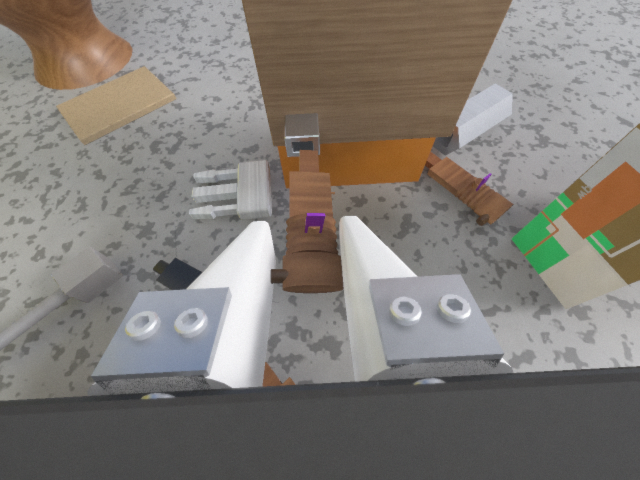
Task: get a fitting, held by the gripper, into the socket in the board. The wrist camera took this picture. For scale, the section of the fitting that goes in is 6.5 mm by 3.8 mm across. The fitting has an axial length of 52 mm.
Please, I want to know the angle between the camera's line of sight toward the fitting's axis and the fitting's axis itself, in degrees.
45°
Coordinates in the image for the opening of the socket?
[302, 147]
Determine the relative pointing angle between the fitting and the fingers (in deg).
22°
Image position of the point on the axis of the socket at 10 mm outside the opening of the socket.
[303, 168]
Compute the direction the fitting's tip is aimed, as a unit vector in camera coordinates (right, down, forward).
[-0.05, -0.87, 0.48]
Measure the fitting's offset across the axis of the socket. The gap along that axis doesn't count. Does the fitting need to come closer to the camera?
Yes.
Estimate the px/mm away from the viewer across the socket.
2.1
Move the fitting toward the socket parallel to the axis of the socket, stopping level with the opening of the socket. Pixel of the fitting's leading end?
[308, 153]
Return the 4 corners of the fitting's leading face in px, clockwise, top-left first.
[299, 149], [317, 150], [316, 158], [299, 157]
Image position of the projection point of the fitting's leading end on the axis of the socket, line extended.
[302, 147]
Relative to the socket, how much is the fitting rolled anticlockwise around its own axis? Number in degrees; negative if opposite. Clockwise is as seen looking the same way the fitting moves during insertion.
-8
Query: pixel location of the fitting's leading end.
[308, 153]
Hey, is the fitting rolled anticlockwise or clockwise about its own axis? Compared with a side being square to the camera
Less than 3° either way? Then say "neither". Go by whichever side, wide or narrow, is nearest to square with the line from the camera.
Clockwise
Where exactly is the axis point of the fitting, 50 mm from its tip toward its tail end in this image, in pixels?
[313, 283]
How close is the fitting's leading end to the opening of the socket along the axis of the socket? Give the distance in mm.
0.1 mm
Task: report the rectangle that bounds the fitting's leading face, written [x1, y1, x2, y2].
[299, 149, 317, 158]
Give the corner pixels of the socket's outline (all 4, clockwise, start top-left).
[291, 142], [312, 141], [313, 151], [293, 152]
